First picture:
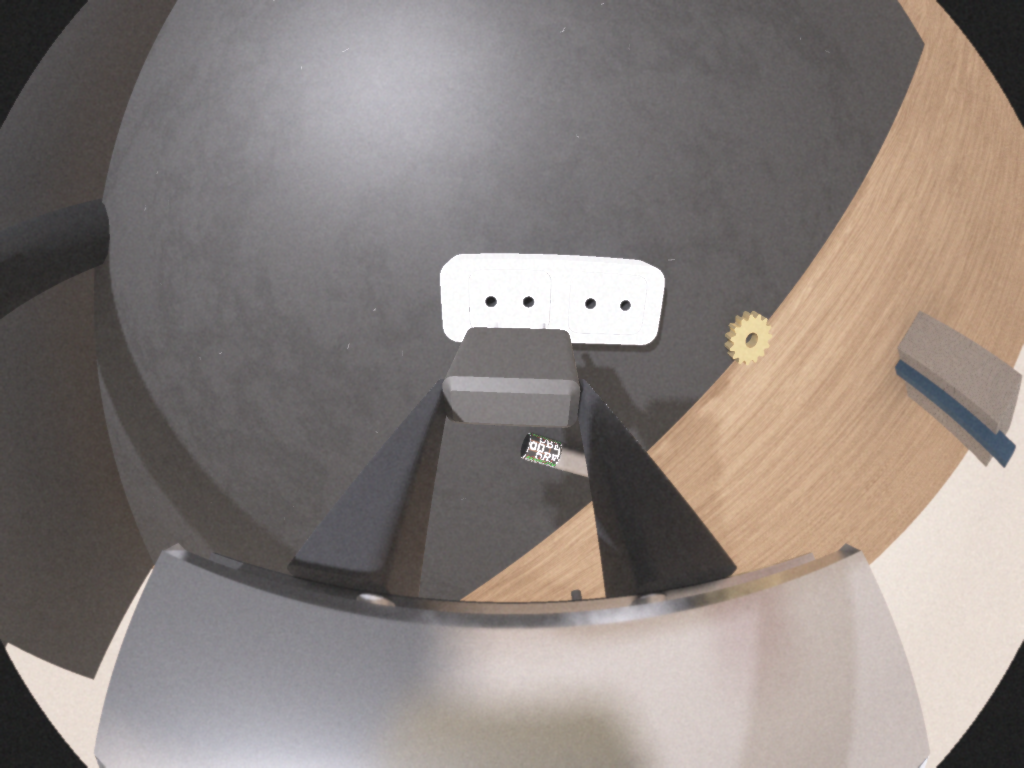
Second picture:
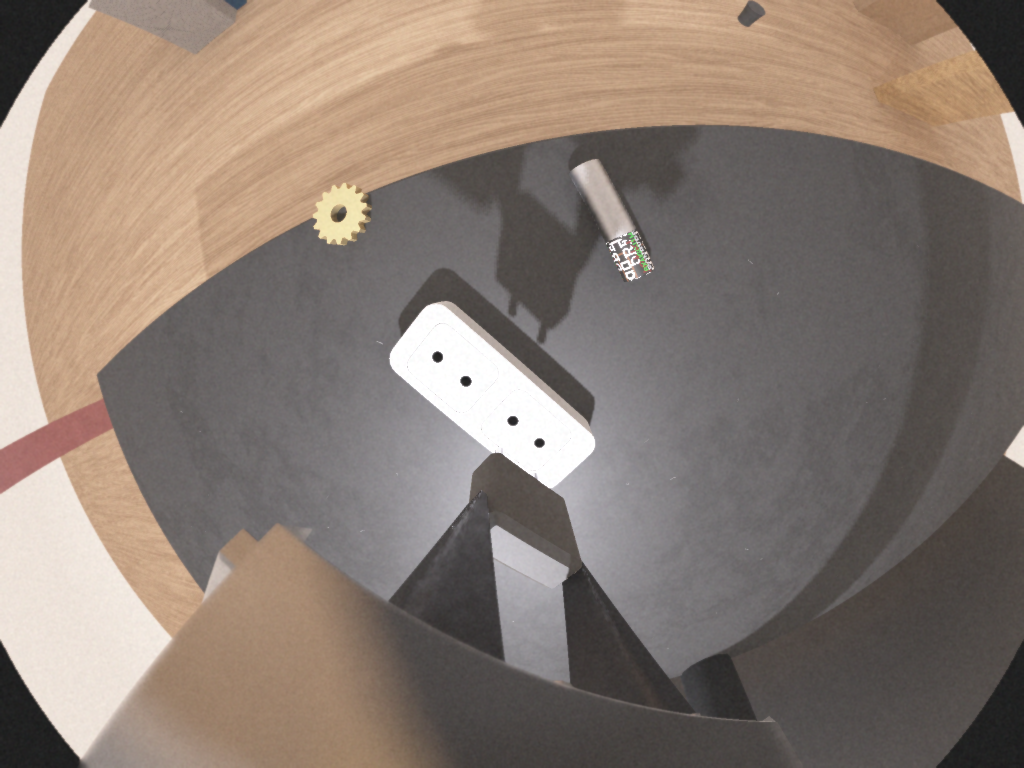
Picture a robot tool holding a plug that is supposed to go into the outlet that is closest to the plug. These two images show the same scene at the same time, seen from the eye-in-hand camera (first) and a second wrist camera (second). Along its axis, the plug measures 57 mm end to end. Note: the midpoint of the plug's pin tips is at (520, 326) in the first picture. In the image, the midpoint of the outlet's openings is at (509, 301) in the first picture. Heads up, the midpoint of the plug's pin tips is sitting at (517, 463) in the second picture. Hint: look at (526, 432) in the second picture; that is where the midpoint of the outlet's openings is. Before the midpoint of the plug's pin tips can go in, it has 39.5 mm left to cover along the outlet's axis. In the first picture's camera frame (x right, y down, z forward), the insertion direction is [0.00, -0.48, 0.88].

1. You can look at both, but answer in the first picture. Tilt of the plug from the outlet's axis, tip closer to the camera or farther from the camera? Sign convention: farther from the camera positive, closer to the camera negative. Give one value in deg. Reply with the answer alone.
-2

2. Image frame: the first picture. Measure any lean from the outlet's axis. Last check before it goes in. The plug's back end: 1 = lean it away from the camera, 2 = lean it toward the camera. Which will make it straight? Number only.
2

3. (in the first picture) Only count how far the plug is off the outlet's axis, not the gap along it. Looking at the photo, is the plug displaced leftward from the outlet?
No
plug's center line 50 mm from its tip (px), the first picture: (511, 393)
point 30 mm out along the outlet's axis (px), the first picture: (509, 320)
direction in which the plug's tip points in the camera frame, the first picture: [0.07, -0.51, 0.85]
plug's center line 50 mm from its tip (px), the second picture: (525, 543)
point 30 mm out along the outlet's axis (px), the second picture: (525, 459)
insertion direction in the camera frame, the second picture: [0.05, -0.28, 0.96]
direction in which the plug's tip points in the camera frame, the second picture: [-0.03, -0.29, 0.96]
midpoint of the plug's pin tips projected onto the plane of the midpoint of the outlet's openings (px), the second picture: (519, 427)
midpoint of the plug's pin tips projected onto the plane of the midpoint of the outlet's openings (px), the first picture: (518, 301)
